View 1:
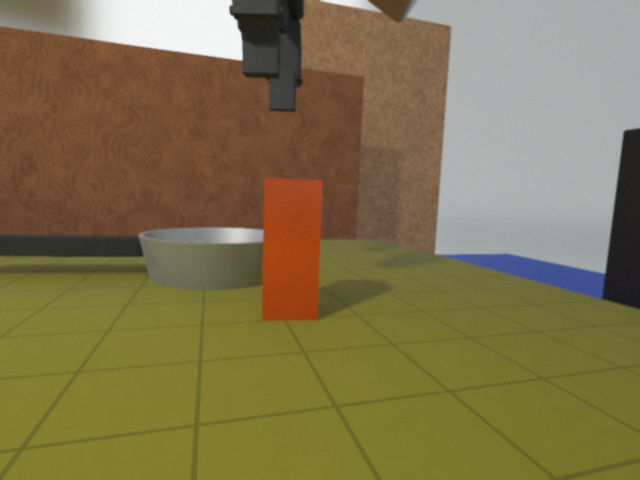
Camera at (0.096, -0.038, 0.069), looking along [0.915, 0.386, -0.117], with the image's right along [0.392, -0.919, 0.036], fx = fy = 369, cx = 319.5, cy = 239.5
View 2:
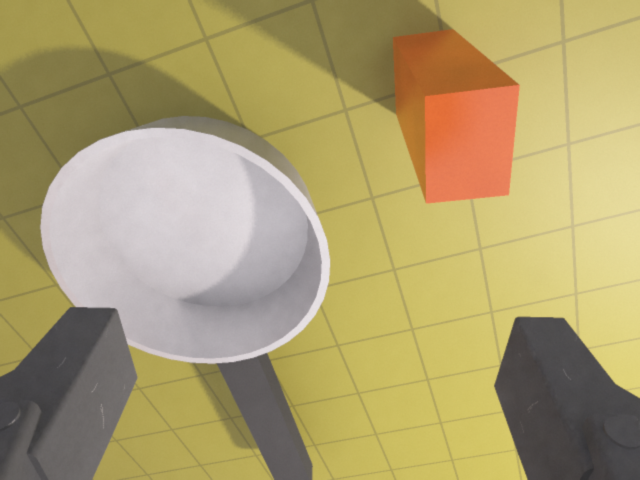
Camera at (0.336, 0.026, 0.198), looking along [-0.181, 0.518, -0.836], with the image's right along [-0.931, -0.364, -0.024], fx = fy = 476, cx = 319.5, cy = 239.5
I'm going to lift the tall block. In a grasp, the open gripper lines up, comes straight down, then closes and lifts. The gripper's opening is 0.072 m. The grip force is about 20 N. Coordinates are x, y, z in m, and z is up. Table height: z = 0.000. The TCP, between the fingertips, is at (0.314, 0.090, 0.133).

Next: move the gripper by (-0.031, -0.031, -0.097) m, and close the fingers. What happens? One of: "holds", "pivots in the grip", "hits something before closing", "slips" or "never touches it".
holds

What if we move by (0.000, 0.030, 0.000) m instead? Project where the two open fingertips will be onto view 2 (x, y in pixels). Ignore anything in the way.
(107, 434) and (427, 442)

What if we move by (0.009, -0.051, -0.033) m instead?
(184, 31) and (563, 35)

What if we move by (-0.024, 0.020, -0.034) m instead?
(246, 327) and (500, 332)

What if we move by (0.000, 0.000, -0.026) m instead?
(167, 265) and (470, 271)
